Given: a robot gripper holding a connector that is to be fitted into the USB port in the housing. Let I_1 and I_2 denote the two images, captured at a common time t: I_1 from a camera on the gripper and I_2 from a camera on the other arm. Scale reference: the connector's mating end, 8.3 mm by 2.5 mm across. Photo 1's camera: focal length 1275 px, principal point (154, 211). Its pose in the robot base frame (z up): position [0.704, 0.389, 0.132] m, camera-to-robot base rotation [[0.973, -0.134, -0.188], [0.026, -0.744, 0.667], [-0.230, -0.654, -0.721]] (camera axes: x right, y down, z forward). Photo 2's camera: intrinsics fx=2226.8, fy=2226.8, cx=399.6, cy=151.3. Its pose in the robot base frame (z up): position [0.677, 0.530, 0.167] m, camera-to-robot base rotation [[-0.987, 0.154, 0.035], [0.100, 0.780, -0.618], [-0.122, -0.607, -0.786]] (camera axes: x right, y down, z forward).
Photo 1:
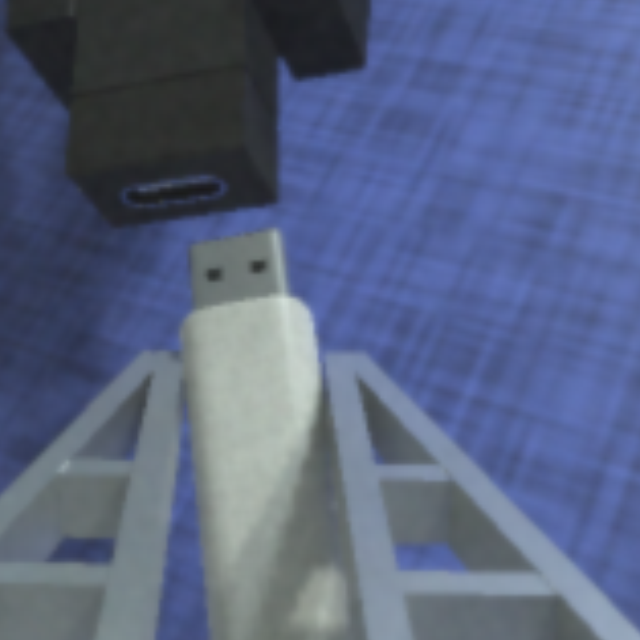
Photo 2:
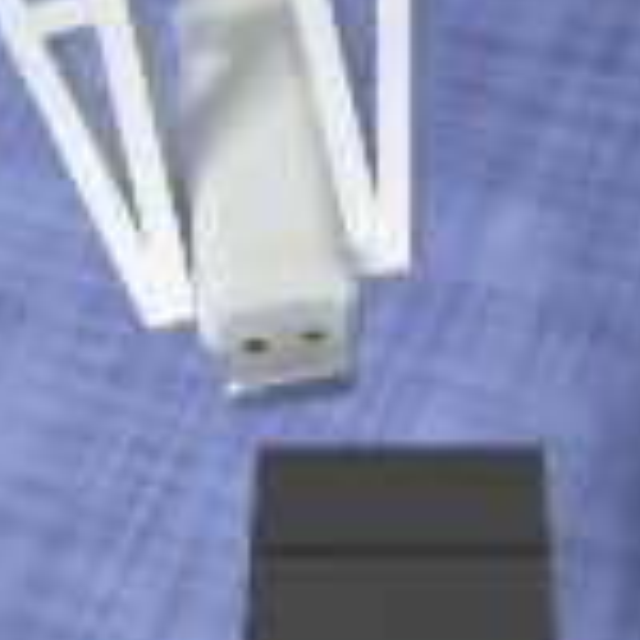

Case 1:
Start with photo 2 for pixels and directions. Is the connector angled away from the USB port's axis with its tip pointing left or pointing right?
Right

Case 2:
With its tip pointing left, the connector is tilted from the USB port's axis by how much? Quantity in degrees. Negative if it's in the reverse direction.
-7

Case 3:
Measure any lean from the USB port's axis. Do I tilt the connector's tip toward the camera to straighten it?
No.

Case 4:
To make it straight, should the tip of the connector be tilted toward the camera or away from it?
The tip should be tilted 3° away from the camera.

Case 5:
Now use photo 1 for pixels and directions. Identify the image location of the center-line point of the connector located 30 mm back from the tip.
(281, 611)

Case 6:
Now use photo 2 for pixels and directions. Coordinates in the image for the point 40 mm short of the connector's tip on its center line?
(248, 25)

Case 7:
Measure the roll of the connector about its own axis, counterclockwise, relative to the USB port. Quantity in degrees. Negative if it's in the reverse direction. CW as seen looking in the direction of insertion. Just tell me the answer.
-7

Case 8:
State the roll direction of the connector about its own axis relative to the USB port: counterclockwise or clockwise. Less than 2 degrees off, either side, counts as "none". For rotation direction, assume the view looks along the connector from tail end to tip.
Clockwise

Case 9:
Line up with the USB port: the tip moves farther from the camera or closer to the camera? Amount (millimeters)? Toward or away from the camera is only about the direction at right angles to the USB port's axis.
Farther, 1.7 mm

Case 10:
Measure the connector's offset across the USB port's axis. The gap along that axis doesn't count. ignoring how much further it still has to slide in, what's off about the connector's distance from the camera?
it's too close

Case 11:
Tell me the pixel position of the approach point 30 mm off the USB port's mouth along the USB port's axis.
(400, 168)

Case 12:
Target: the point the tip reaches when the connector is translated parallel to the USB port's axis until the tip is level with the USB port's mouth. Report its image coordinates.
(287, 478)

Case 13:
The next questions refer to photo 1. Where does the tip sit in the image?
(235, 240)

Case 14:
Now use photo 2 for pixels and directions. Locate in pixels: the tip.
(291, 392)

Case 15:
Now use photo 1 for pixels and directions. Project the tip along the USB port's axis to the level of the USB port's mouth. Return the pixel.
(236, 170)

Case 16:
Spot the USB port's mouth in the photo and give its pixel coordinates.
(172, 191)

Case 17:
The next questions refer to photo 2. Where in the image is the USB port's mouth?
(400, 500)

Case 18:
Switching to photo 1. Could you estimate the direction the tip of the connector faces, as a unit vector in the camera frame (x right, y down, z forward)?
[-0.08, -0.87, 0.48]

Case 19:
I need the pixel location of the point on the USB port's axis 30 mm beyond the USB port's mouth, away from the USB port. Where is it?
(156, 529)

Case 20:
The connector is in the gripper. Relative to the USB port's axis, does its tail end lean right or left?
Right

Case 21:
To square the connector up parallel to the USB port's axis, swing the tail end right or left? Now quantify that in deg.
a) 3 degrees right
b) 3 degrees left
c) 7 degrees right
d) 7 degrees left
d
